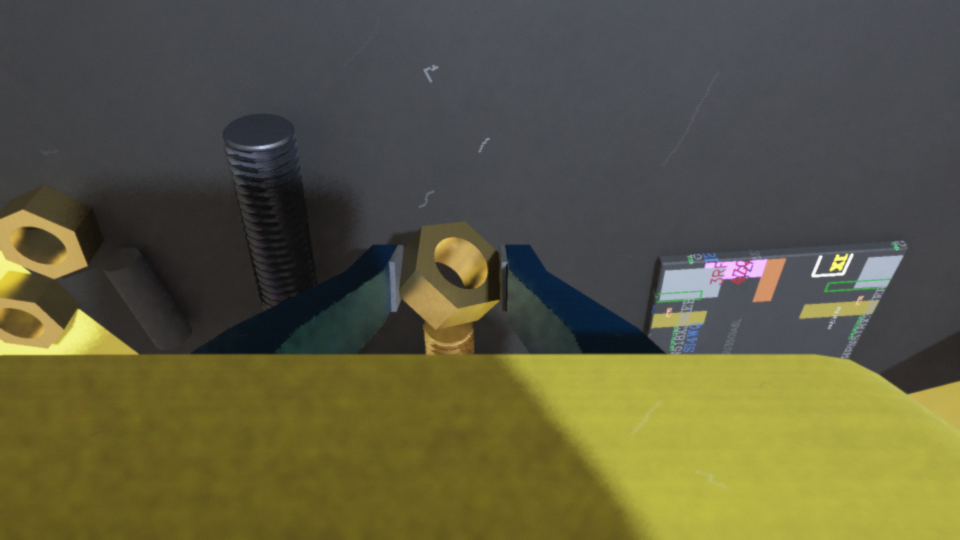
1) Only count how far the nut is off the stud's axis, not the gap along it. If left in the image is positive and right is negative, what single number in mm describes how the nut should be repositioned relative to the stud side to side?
-1.8 mm

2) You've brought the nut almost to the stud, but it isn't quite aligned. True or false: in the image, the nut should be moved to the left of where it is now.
False

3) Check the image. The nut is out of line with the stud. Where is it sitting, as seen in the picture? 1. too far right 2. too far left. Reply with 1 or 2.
2

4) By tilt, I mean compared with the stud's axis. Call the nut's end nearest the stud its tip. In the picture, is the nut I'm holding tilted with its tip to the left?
Yes

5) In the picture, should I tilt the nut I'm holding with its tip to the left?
No

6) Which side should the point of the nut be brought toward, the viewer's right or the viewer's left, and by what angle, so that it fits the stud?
The viewer's right, 27°

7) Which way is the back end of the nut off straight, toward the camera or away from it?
Toward the camera, by 16°.

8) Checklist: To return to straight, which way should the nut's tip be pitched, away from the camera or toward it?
The tip should be pitched 16° toward the camera.

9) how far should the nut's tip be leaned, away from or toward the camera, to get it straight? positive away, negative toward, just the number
-16°

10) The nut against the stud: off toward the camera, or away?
toward the camera
